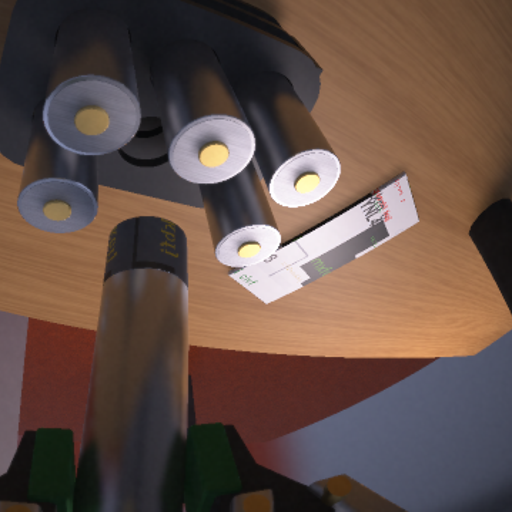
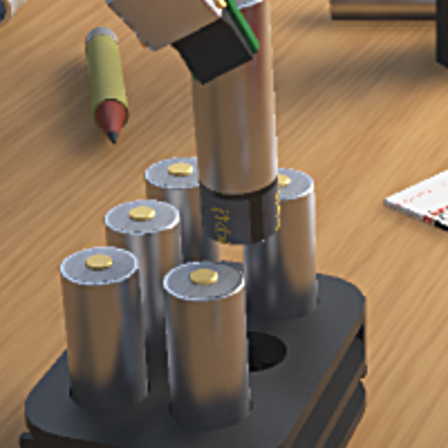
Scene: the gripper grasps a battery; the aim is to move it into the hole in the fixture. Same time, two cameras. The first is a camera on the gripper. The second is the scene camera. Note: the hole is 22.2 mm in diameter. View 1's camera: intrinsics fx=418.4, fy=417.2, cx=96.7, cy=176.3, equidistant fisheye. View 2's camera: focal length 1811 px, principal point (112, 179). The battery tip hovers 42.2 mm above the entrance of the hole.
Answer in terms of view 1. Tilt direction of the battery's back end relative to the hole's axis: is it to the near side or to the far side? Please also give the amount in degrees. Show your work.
If it were straight, the battery would be seen about 52° from end-on
It's seen about 51° from end-on
Its back end leans 52 - 51 = 1° to the near side, so its tip points to the far side
Final answer: Near side, 1°

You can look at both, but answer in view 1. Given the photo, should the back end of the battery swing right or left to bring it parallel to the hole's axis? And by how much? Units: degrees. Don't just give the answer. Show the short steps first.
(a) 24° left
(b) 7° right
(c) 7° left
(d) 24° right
Tip at (147, 241)
50 mm back along its center line: (135, 426)
If it were straight, that would be at (163, 427)
The difference has a component of 27.9 px left
At about 4.9 px/mm, that's 27.9 / 4.9 = 5.7 mm
Its back end leans asin(5.7 / 50) = 7° that way, so its tip points right
Final answer: b
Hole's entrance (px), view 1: (149, 143)
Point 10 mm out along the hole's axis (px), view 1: (152, 162)
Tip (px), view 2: (241, 224)
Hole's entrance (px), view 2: (247, 351)
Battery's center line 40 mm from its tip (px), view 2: (232, 94)
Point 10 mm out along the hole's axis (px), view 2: (246, 320)
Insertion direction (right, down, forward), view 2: [0.07, 0.90, 0.43]
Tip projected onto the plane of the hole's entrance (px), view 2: (247, 359)
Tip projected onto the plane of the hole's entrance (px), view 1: (137, 143)
